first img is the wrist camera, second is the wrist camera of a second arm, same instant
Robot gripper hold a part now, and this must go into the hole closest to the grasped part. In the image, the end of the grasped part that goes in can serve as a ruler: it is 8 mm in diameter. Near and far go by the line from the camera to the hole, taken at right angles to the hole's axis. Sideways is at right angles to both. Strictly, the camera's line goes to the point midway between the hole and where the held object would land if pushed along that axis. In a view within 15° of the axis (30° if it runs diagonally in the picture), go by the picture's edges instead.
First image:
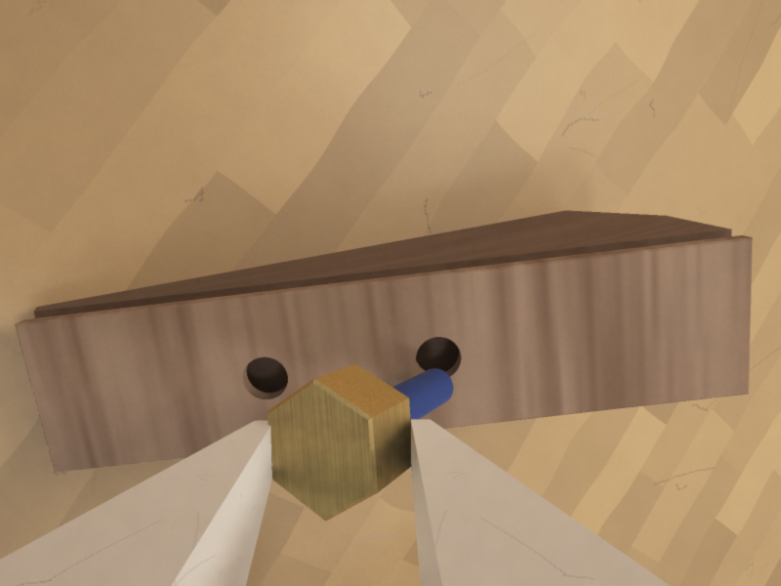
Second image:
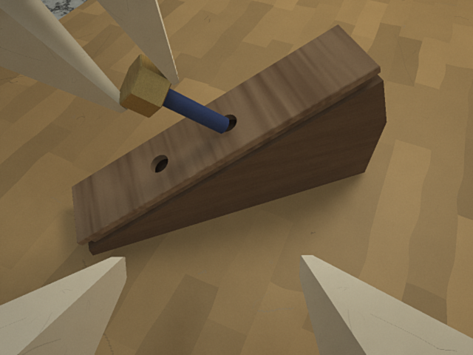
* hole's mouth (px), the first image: (438, 358)
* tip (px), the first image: (436, 386)
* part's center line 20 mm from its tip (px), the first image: (396, 408)
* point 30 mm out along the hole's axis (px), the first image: (455, 415)
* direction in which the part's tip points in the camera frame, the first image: [0.46, -0.07, 0.89]
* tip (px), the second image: (223, 125)
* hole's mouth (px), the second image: (227, 123)
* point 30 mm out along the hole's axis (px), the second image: (197, 81)
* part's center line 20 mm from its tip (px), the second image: (187, 107)
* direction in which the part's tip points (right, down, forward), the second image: [0.78, 0.31, 0.54]
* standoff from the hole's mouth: 4.5 mm
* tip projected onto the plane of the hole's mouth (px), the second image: (227, 131)
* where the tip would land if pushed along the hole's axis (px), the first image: (434, 379)
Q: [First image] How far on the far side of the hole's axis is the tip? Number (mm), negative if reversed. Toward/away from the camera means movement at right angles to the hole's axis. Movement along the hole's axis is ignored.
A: 4.4
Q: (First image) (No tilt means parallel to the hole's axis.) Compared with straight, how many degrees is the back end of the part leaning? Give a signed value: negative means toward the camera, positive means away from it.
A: -16.0°
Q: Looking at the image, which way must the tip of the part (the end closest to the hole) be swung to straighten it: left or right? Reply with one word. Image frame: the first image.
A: left
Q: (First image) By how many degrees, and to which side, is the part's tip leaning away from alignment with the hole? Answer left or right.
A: 24.4 degrees, right
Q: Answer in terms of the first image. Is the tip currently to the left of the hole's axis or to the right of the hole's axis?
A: left
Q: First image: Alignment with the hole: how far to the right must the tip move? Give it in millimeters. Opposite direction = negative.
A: 2.1
